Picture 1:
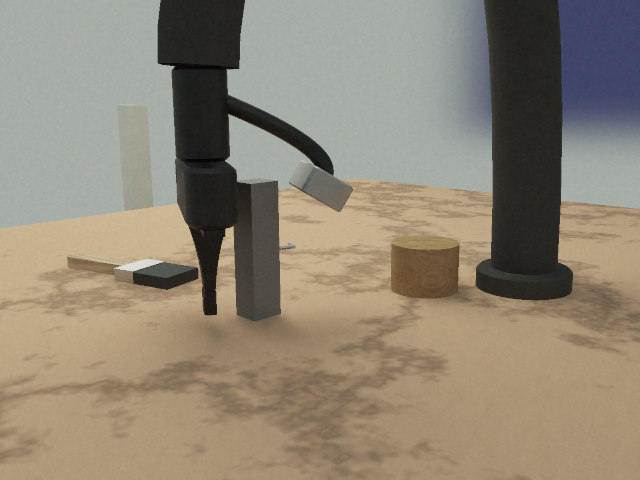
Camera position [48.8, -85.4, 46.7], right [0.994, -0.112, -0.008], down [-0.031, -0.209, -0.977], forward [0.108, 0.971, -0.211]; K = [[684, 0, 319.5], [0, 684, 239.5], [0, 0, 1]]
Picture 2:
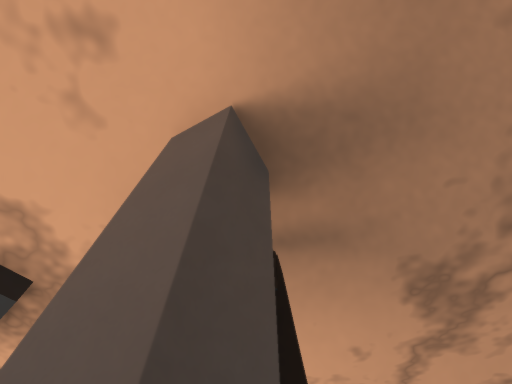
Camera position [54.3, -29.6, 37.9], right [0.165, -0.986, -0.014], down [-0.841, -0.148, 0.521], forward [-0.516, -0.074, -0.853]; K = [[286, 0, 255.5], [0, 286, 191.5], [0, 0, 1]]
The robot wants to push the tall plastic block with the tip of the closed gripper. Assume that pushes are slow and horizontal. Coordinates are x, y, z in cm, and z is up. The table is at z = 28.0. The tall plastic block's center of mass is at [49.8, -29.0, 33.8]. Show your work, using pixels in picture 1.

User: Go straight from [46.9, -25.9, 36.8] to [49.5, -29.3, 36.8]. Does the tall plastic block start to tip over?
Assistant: Center of mass: [256, 249]
Path: [222, 208] to [253, 214]
The push is 8.8 cm up, and the edge of the base is 1.3 cm past the center of mass.
Tipping takes table friction over about 0.1, and most tables have more.
Answer: Yes.
